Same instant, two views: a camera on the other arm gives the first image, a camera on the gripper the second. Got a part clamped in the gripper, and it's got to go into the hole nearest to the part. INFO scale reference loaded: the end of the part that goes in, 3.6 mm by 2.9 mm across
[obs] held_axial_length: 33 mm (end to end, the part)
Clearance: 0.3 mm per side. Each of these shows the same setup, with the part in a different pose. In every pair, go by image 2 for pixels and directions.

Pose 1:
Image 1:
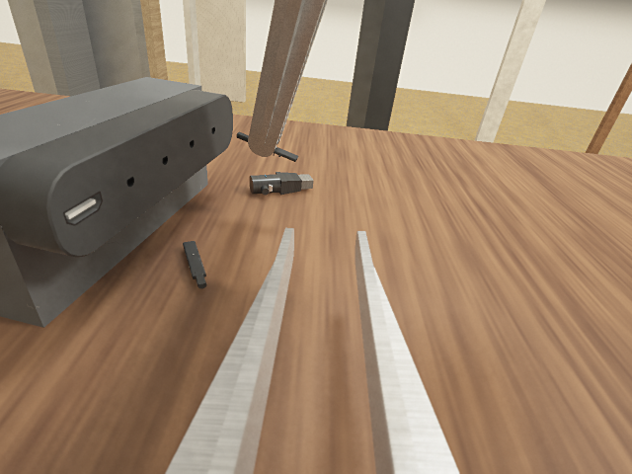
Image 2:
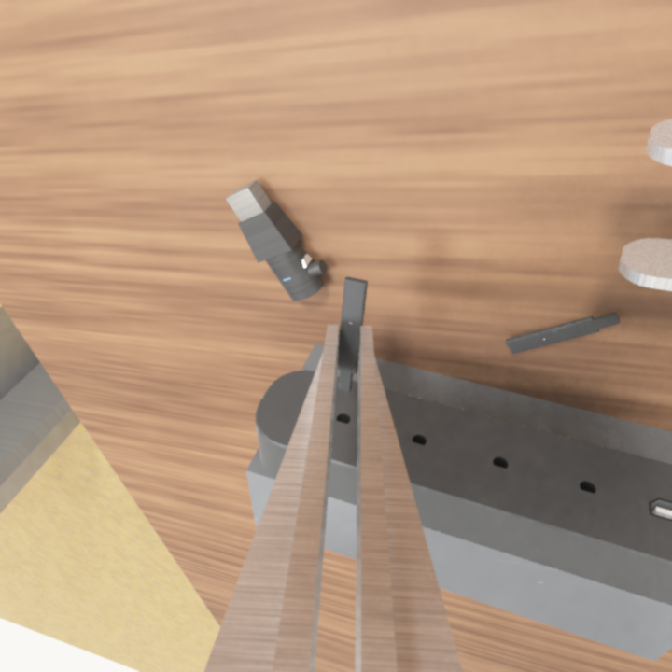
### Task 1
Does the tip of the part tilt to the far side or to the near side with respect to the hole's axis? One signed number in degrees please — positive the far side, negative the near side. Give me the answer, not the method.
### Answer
-13

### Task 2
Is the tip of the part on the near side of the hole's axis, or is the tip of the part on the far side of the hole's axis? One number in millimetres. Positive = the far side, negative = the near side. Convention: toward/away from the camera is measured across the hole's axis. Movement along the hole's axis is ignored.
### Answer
-0.1

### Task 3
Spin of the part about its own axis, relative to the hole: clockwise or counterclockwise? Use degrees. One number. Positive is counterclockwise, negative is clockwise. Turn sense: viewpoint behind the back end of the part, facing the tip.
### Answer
0

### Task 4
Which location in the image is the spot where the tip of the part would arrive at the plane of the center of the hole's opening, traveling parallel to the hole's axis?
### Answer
(343, 419)

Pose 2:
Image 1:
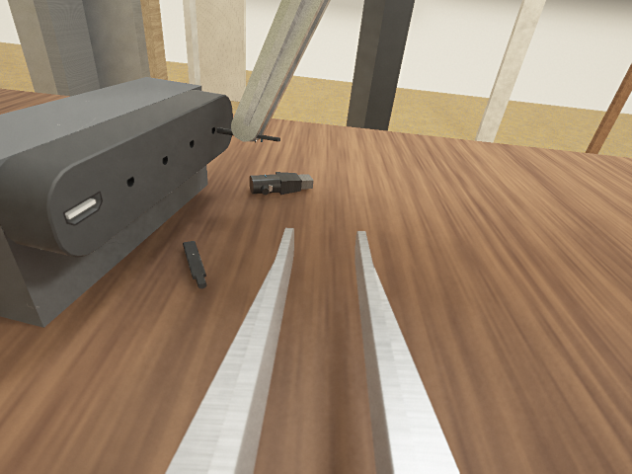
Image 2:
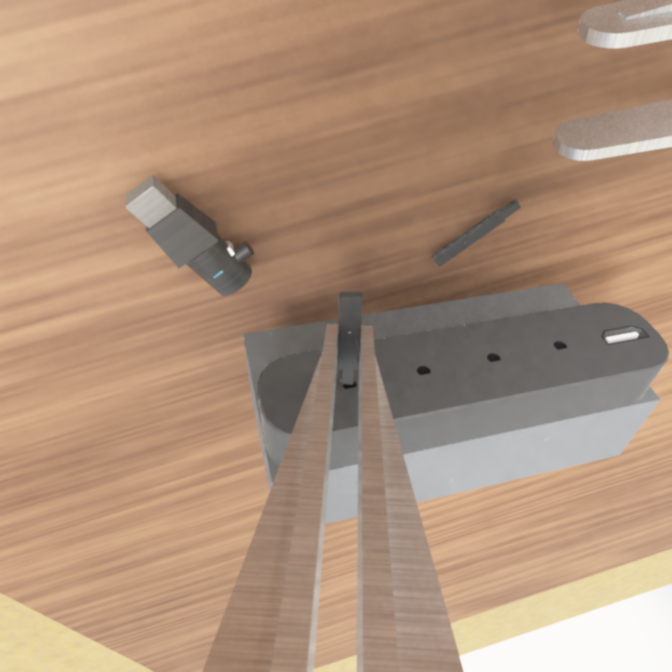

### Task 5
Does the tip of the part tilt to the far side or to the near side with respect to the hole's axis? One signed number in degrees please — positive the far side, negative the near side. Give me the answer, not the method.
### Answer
0

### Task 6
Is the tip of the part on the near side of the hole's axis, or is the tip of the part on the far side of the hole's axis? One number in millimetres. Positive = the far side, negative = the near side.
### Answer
-0.7

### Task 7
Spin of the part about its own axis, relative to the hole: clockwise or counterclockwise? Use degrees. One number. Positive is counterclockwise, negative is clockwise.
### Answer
-15

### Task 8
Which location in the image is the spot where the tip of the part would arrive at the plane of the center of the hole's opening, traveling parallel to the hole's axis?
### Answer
(346, 386)

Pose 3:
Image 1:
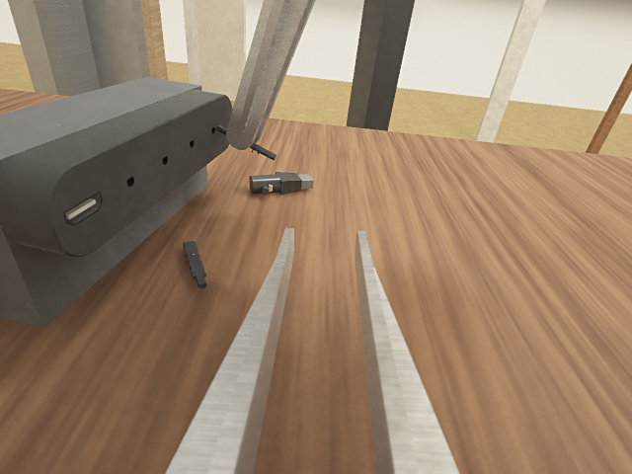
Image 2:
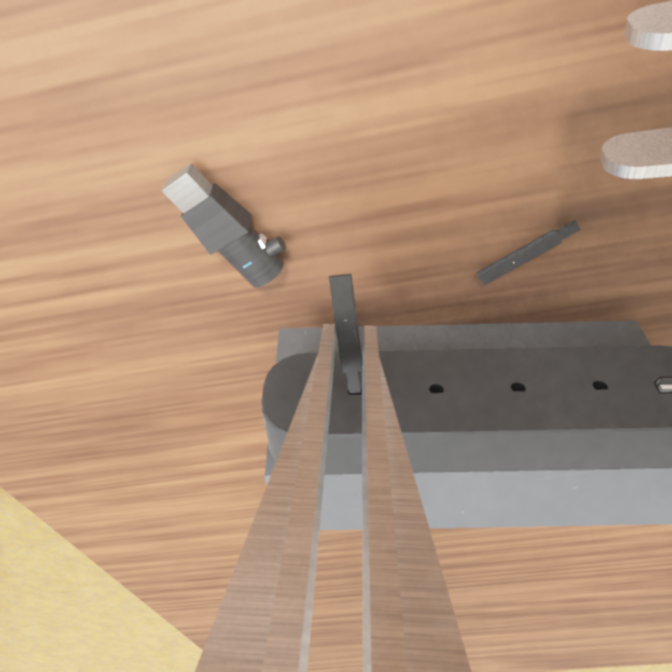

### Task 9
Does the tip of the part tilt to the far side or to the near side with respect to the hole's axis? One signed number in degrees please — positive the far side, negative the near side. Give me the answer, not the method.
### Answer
-22

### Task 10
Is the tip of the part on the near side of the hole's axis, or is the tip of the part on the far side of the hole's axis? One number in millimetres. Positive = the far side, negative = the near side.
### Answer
-2.0

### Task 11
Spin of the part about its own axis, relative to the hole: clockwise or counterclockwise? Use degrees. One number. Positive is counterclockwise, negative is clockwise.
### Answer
-3

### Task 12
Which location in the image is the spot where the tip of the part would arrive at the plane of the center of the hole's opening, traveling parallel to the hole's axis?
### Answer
(355, 396)
